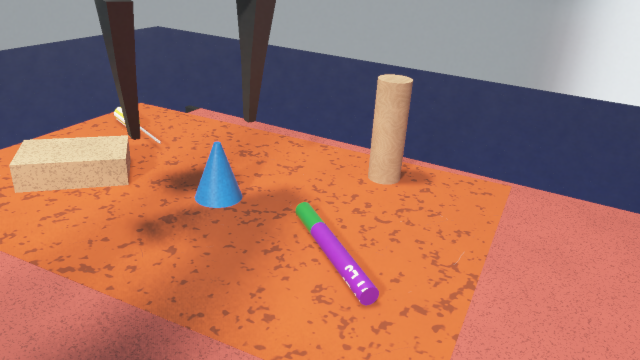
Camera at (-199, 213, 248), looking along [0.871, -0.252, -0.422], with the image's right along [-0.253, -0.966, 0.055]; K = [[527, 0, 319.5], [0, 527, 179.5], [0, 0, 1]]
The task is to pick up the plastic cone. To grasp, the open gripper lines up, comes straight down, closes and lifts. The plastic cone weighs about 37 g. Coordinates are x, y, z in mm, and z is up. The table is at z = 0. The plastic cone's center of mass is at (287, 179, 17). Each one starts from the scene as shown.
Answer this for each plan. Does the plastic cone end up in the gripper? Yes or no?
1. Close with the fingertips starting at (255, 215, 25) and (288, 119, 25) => No
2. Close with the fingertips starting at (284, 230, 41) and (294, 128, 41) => Yes
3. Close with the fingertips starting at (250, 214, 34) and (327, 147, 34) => Yes
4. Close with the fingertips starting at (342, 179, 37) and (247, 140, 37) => No
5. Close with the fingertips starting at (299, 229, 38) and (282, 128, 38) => Yes
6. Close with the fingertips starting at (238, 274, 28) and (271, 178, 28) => No
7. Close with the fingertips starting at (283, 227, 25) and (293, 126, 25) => Yes
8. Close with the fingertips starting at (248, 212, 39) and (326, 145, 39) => Yes
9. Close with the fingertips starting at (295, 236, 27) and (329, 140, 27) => No
